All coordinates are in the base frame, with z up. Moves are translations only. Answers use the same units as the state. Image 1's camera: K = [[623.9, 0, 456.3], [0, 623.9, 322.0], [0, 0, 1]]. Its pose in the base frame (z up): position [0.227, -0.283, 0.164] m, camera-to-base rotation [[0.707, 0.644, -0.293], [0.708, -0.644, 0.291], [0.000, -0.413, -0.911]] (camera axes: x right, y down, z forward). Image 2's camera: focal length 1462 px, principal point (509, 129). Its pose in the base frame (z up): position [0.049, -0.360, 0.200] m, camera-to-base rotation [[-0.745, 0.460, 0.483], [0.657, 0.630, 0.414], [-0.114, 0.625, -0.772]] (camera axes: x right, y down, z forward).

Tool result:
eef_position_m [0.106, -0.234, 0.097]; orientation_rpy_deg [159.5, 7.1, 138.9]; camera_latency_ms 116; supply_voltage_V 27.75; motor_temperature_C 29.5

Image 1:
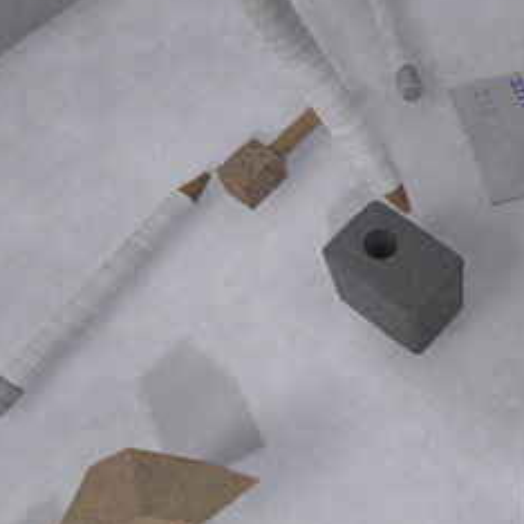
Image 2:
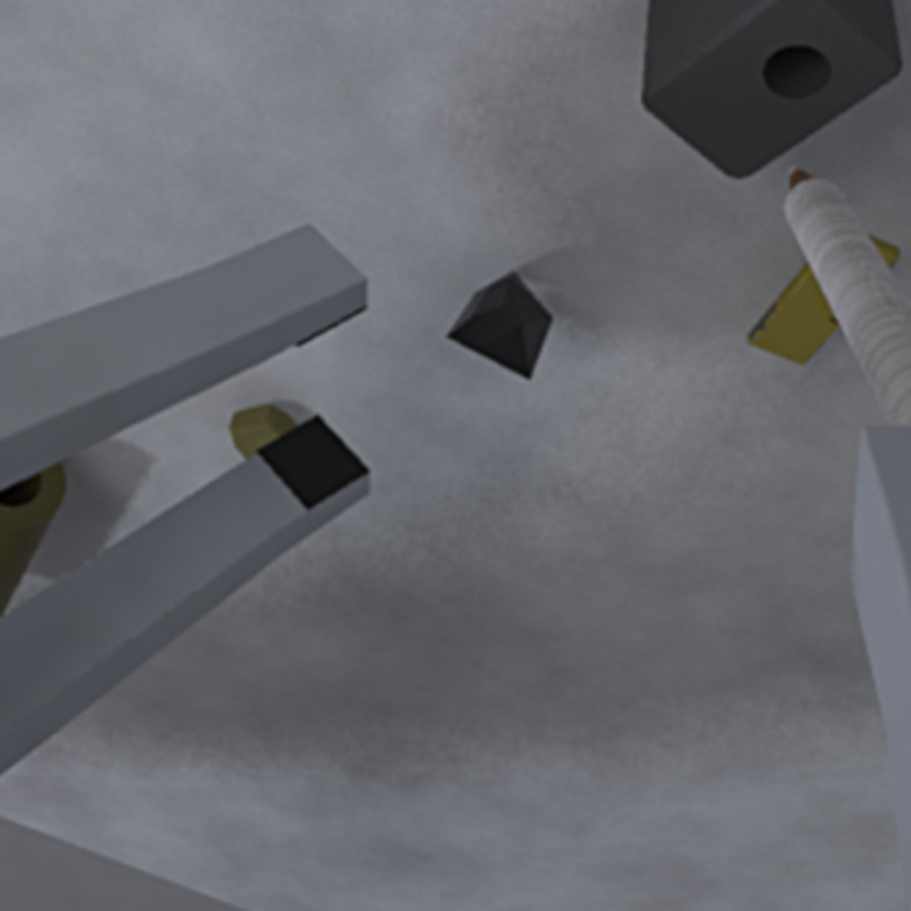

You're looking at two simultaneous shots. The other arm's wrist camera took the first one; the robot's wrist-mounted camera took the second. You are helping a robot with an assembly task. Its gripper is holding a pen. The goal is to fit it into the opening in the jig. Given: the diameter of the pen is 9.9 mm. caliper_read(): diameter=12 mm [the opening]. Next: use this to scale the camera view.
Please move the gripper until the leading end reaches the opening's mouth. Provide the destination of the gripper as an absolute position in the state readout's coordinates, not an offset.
[0.099, -0.243, 0.084]
